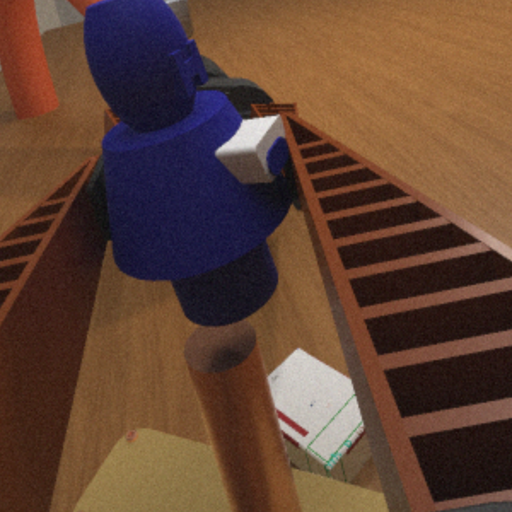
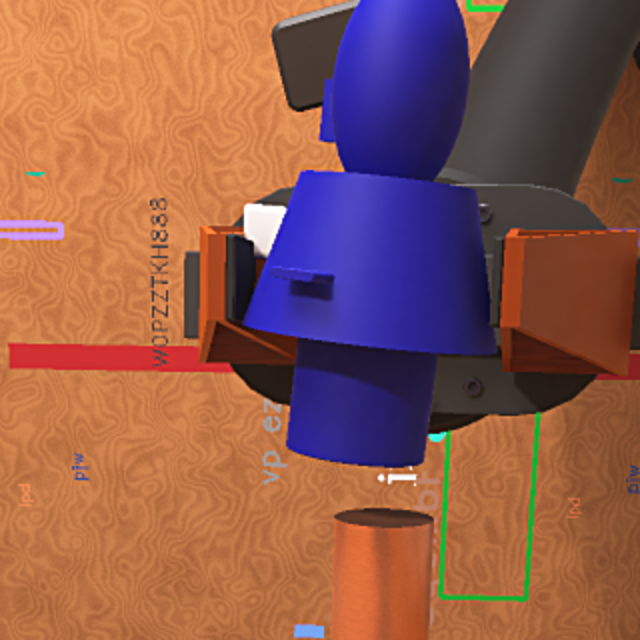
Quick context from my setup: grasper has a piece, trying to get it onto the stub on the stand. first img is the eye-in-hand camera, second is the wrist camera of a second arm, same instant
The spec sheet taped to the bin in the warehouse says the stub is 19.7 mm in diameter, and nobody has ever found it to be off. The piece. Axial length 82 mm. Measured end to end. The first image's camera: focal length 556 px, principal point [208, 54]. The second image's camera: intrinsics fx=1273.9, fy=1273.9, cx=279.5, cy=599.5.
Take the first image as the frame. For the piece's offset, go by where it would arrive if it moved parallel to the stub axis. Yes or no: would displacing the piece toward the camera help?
Yes

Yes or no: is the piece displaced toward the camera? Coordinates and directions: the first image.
No

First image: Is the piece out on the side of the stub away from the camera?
Yes

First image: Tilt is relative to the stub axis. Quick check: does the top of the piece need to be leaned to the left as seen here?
No.

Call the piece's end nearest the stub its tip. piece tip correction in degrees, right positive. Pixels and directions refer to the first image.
-5.3

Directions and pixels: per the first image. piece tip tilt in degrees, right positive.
5.3

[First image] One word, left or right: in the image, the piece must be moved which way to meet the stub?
left
